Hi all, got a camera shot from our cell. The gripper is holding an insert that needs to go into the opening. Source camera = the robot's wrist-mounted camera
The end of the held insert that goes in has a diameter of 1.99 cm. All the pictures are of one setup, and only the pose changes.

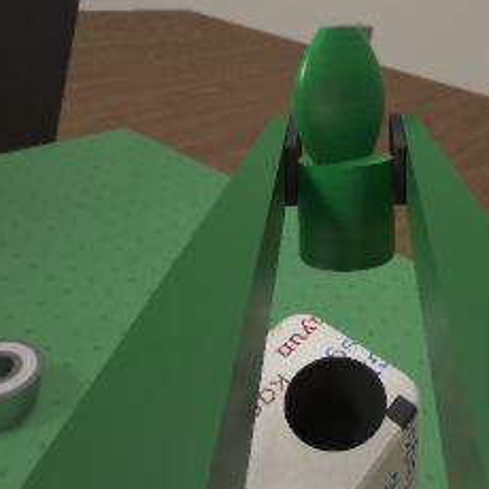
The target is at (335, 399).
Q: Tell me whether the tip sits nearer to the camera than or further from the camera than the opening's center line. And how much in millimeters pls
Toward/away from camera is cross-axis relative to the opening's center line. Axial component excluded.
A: further, 5 mm

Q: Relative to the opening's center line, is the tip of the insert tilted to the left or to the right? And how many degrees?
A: right, 2 deg

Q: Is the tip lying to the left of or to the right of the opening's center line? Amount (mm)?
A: right, 3 mm

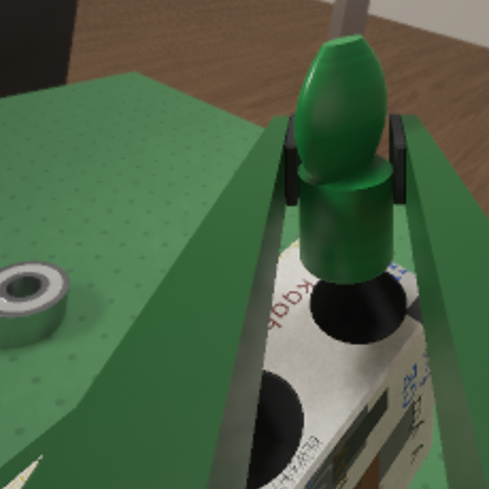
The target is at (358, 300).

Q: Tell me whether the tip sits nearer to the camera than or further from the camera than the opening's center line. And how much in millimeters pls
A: 0 mm

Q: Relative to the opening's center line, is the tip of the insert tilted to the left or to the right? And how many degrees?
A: right, 1 deg

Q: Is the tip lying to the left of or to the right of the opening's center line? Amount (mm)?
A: left, 3 mm

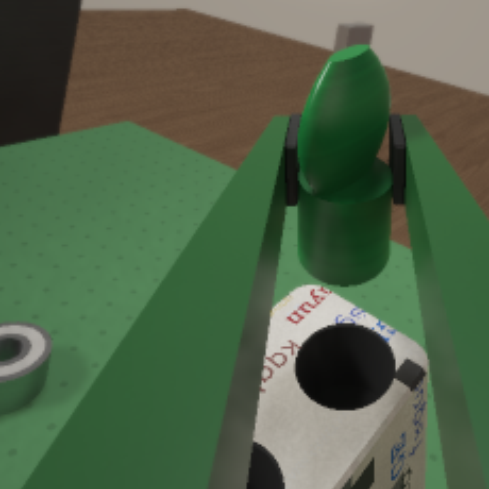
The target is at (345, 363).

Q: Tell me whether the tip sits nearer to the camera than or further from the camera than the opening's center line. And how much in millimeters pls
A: further, 8 mm

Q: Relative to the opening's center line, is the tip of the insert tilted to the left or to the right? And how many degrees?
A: left, 2 deg

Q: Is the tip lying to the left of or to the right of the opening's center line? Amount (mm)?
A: 0 mm

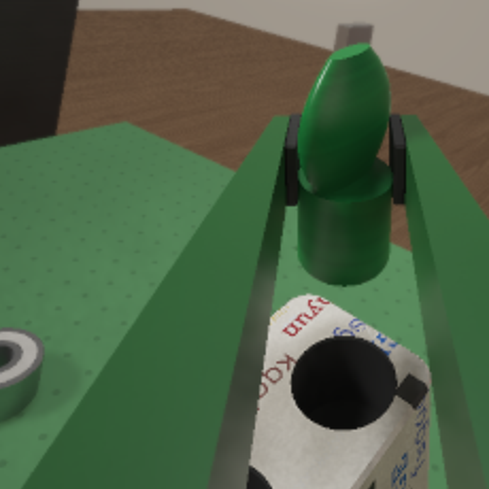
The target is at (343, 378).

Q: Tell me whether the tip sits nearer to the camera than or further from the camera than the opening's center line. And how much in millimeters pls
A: further, 13 mm

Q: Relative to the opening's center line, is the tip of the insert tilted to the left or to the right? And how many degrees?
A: left, 2 deg

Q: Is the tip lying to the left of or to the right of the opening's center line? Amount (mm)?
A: 0 mm

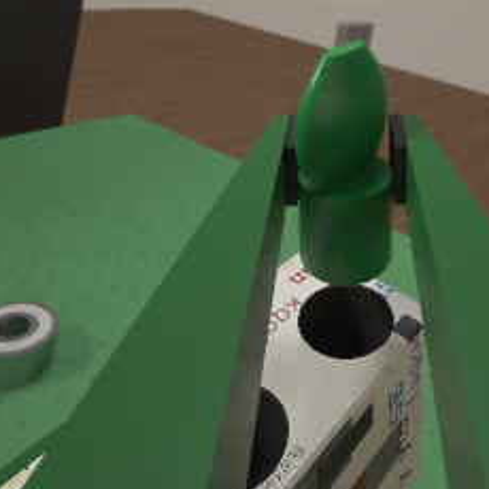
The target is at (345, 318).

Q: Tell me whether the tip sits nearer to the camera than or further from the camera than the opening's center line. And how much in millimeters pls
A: 0 mm

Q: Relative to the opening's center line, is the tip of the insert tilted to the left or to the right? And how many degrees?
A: 0 deg

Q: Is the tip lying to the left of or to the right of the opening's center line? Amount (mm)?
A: 0 mm

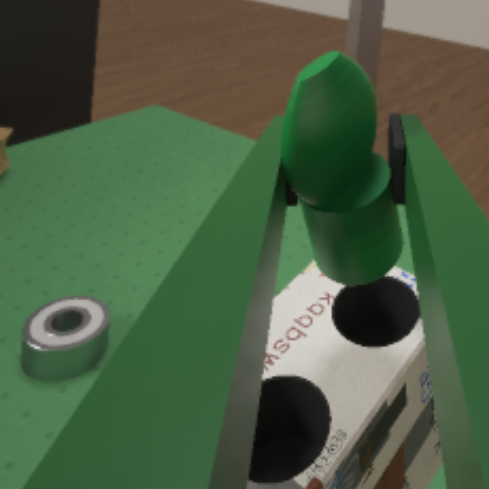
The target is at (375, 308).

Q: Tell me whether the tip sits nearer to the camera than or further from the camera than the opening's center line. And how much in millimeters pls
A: nearer, 6 mm

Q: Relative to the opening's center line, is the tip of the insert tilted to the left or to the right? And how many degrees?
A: right, 6 deg

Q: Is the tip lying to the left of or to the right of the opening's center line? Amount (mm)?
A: left, 3 mm

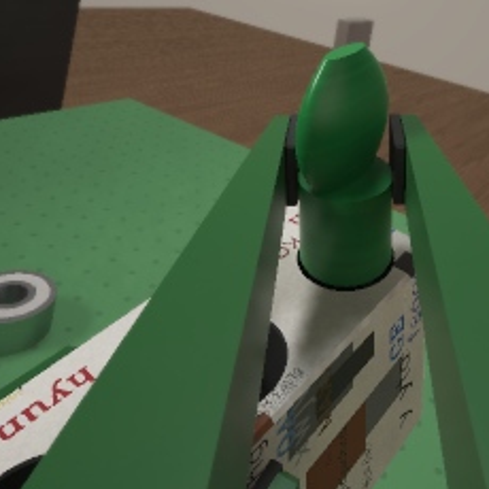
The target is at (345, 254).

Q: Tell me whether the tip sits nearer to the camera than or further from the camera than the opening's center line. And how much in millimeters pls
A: 0 mm

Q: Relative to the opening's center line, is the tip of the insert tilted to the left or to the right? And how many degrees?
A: 0 deg

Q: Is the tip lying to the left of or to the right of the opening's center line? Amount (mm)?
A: 0 mm

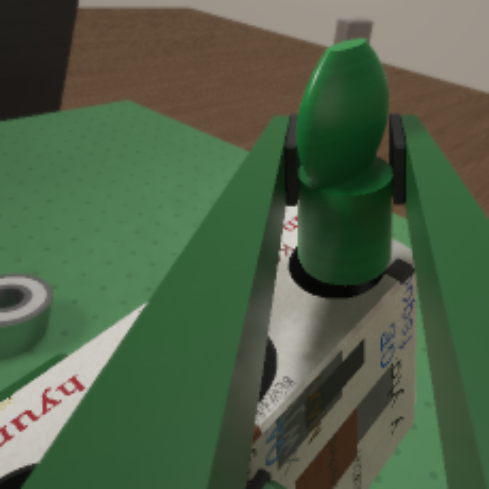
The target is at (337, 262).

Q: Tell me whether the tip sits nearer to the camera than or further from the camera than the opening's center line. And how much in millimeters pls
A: nearer, 1 mm

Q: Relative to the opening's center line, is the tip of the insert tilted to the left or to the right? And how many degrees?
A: left, 1 deg

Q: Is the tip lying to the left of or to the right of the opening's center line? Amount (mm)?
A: right, 2 mm
